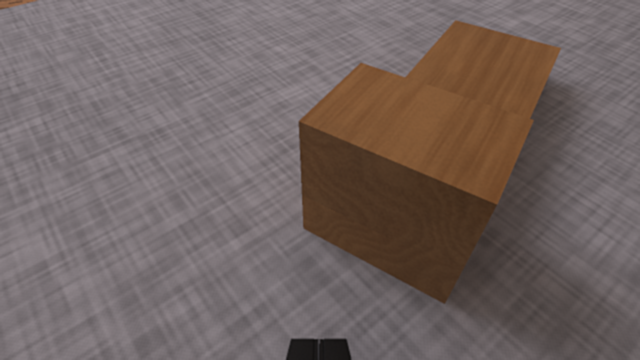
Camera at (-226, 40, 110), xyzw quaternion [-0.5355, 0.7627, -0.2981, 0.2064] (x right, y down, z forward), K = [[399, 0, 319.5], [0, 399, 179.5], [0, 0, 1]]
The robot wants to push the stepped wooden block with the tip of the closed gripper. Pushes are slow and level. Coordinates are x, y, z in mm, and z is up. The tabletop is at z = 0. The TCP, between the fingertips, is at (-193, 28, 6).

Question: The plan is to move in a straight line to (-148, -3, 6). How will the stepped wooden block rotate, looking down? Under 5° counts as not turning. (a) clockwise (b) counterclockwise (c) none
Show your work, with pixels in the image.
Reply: The push goes from (318, 359) to (361, 196).
In the image, it goes mostly up.
The center of mass is at (441, 132). Projected to the push's height, it's at (436, 151).
The push's line passes left of the center of mass.
Pushing up, left of the center of mass, turns it clockwise.
Answer: a
